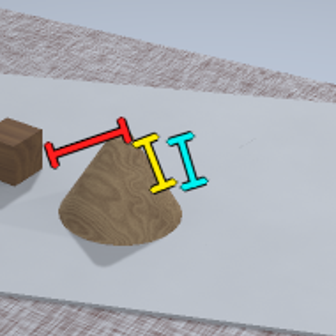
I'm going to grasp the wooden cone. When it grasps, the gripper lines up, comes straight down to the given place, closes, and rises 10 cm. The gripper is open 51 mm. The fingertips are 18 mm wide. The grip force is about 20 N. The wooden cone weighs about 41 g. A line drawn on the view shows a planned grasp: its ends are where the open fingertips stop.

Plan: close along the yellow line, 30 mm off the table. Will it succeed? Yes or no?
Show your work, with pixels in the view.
Open fingertips: [145, 140] and [163, 186]
Way in: clear.
The fingers overlap it by 11 mm from their tips.
They meet a corner or a slope.
That's too steep for friction to hold.
Answer: No
